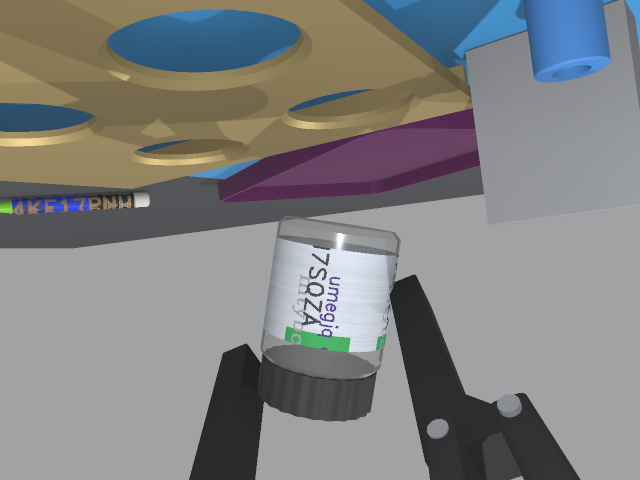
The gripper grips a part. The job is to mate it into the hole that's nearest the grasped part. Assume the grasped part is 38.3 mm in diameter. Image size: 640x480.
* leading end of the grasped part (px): x=340, y=224
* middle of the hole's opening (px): x=350, y=111
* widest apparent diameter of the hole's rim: 128 px
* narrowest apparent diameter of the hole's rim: 32 px
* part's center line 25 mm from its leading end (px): x=328, y=303
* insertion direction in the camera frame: [-0.12, -0.99, 0.03]
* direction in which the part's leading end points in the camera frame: [0.15, -0.99, -0.06]
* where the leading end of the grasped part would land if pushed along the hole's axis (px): x=326, y=105
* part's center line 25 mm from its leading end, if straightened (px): x=350, y=304
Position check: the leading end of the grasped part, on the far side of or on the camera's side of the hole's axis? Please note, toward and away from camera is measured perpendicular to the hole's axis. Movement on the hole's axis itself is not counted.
camera's side
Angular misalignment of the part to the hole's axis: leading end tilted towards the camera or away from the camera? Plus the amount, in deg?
4° towards
